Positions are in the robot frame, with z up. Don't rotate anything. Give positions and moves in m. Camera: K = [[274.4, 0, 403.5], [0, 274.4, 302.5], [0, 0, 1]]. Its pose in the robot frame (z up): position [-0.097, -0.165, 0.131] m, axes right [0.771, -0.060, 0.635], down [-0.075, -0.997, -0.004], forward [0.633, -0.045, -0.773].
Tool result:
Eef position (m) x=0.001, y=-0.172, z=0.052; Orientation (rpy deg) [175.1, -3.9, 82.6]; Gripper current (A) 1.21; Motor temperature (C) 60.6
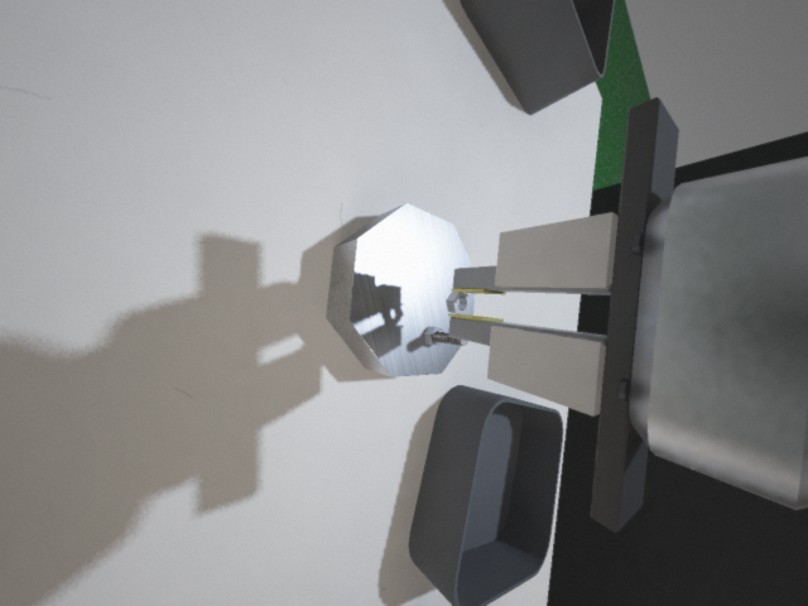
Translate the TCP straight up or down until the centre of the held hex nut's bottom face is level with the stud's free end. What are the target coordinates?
x=0.001, y=-0.172, z=0.051
